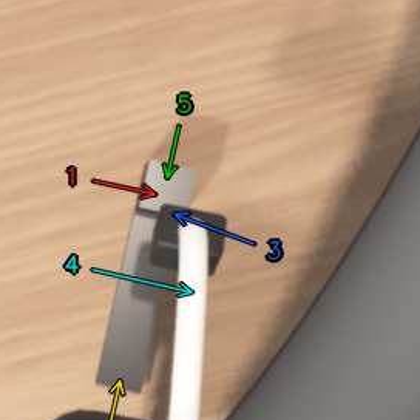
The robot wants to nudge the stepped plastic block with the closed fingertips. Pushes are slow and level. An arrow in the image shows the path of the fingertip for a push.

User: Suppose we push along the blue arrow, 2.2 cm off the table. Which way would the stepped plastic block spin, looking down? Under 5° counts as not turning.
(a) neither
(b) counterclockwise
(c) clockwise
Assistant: b

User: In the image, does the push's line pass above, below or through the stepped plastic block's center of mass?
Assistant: Above it

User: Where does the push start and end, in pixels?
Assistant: From [254, 244] to [175, 214]
